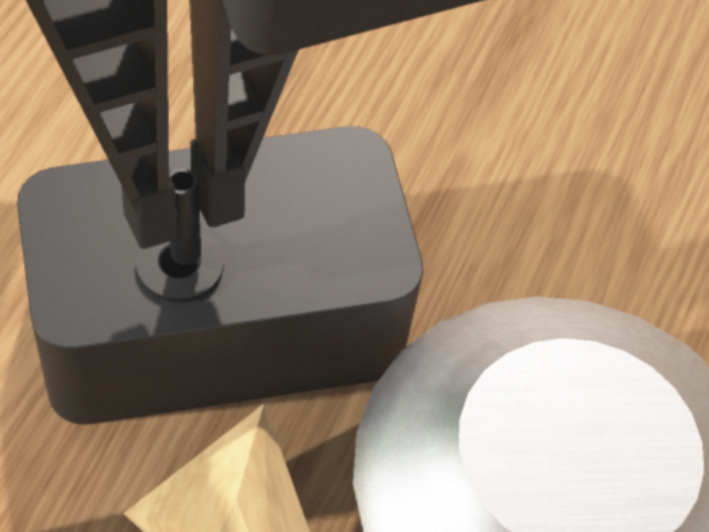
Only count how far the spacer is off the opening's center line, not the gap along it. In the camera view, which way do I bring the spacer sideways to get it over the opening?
To the left
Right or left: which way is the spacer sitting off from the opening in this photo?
right
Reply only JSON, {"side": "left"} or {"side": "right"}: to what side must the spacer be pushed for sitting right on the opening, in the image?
{"side": "left"}
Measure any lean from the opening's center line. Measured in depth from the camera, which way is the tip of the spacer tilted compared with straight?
Toward the camera
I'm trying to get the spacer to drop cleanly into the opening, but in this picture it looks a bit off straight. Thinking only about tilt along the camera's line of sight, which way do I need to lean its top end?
Toward the camera
